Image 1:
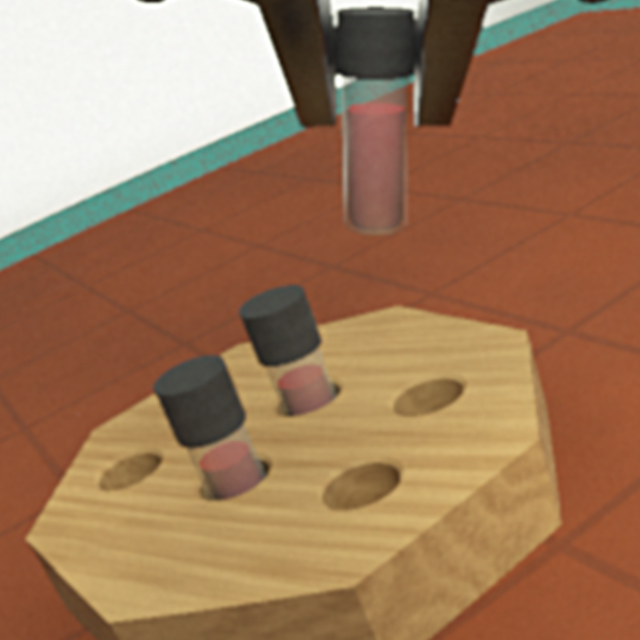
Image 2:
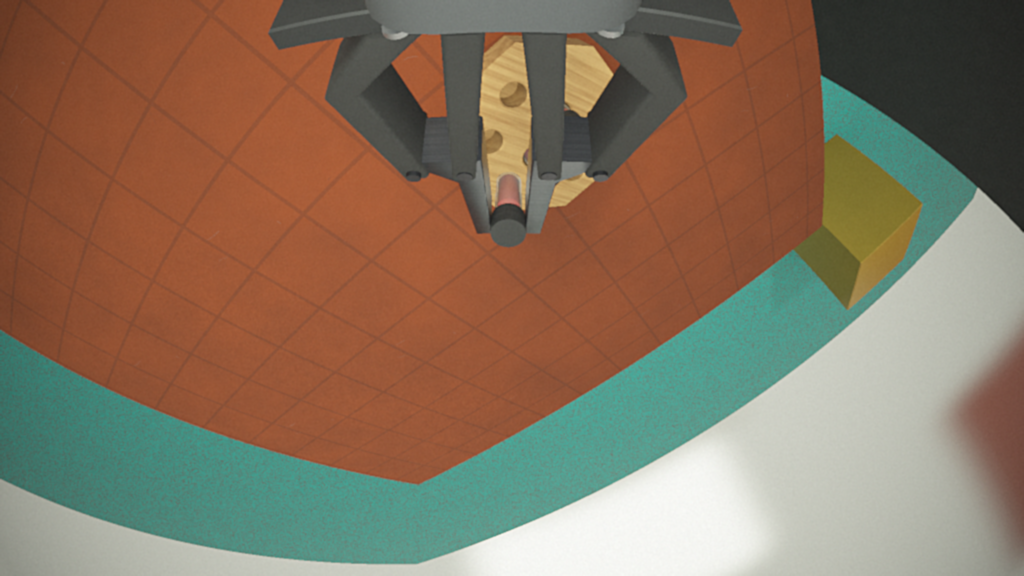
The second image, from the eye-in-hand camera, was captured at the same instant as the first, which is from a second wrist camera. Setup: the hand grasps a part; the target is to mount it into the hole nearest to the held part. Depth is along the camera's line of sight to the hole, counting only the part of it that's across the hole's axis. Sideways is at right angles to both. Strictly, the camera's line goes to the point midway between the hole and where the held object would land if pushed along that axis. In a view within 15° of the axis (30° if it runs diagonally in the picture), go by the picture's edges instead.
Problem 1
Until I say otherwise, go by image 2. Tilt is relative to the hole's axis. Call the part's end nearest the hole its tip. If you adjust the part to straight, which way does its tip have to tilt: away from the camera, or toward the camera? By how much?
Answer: Toward the camera, 8.0 degrees

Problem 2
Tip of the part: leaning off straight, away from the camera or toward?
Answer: Away

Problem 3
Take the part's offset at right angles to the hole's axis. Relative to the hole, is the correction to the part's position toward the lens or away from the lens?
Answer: Toward the lens

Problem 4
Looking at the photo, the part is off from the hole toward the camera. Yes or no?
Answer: No

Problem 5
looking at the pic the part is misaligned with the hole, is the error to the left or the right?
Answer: to the left

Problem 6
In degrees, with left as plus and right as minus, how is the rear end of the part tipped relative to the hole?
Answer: +15.0°

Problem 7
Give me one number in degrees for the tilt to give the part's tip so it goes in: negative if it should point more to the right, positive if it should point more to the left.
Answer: +15.0°

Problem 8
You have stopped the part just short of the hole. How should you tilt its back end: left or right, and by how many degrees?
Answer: Right, 15.0°
